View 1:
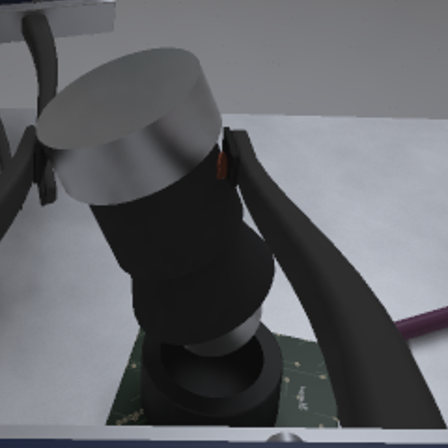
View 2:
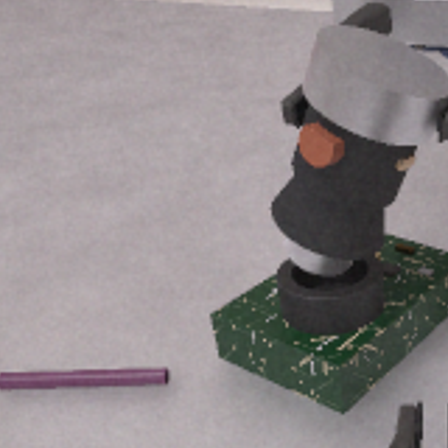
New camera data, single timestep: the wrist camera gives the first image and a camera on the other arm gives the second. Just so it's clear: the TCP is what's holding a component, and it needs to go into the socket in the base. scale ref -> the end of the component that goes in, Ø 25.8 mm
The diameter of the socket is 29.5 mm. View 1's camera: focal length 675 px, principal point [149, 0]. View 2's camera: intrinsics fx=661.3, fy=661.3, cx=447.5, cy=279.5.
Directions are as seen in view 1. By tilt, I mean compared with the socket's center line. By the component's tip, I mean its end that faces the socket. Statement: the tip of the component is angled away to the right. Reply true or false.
true
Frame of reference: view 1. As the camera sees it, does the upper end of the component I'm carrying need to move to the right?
Yes
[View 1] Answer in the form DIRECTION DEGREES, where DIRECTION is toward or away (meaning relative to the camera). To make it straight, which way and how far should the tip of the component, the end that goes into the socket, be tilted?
toward 4.3
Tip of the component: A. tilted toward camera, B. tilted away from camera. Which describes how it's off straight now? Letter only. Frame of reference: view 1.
B
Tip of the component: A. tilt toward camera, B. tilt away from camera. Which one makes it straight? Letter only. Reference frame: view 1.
A
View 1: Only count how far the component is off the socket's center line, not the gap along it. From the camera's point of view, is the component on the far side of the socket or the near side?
The far side
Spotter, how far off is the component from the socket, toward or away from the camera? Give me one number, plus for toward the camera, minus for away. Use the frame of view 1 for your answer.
-3.8 mm
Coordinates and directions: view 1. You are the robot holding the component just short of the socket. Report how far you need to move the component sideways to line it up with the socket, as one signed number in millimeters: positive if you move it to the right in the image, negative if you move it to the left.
-1.8 mm
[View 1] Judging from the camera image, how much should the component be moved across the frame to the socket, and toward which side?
1.8 mm toward the left
